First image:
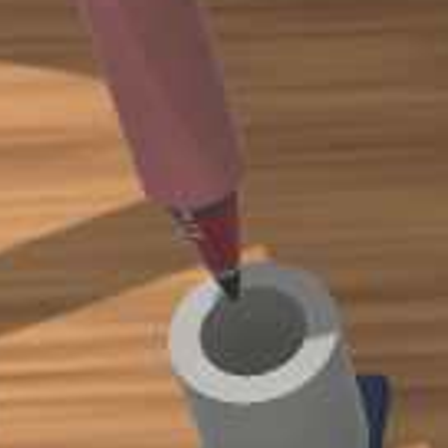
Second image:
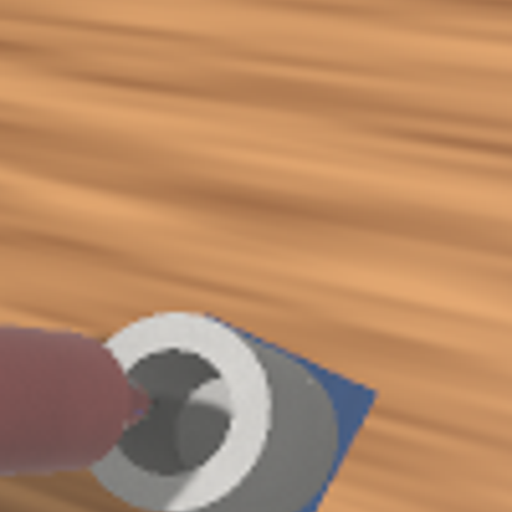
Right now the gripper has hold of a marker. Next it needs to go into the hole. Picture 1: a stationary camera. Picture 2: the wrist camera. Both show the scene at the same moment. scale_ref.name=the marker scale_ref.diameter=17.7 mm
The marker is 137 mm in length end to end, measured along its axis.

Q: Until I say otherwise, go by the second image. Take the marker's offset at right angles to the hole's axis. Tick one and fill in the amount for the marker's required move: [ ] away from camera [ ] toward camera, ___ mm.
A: Away from camera, 1.3 mm

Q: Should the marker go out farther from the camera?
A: Yes

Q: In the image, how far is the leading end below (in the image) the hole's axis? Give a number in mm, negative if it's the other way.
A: -0.5
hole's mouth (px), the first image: [253, 331]
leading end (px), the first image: [234, 297]
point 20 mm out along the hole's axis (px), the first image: [231, 261]
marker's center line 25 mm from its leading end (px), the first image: [201, 194]
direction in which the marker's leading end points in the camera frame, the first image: [0.15, 0.65, 0.74]
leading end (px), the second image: [152, 402]
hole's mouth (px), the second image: [169, 412]
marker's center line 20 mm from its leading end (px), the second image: [96, 401]
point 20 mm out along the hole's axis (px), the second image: [118, 394]
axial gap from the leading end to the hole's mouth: 10.8 mm
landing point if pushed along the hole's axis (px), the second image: [178, 411]
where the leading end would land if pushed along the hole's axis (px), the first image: [245, 333]
